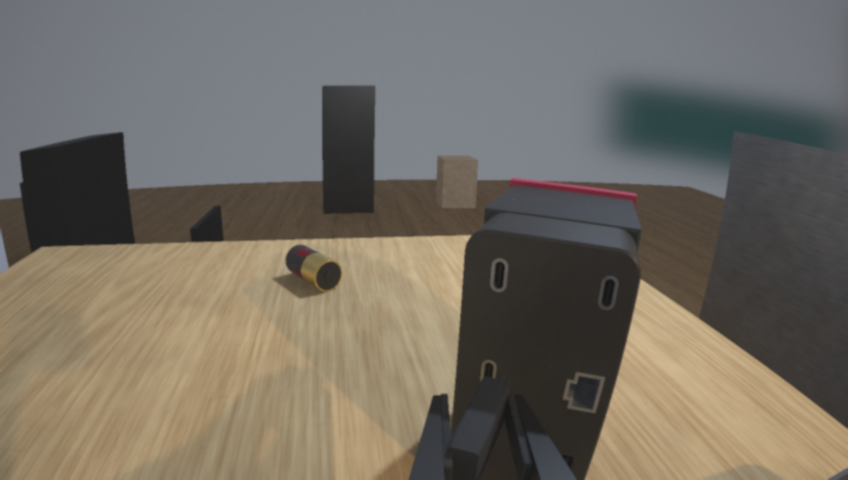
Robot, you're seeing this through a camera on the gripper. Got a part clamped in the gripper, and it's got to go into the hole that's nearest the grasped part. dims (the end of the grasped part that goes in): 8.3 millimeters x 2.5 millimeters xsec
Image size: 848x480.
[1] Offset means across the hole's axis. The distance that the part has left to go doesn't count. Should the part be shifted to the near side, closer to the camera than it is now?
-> No
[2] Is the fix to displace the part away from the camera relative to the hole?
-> Yes
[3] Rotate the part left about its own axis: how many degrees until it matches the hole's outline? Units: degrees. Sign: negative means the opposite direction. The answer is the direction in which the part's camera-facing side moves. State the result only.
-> -1
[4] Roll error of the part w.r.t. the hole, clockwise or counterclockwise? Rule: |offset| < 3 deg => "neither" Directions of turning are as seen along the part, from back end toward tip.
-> neither
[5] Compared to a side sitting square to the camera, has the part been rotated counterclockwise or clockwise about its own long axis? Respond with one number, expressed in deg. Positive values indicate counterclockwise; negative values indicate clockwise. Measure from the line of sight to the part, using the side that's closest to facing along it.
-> 13
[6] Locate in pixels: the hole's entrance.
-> (488, 373)
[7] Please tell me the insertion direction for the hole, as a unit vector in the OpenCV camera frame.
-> [0.39, -0.27, 0.88]
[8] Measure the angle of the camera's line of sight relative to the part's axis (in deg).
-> 36 deg
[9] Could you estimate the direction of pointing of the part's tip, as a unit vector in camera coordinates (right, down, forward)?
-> [0.39, -0.27, 0.88]
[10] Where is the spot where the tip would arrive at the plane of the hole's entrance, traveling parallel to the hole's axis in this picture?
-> (508, 367)
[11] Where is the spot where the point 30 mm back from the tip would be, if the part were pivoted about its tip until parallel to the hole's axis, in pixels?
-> (472, 446)
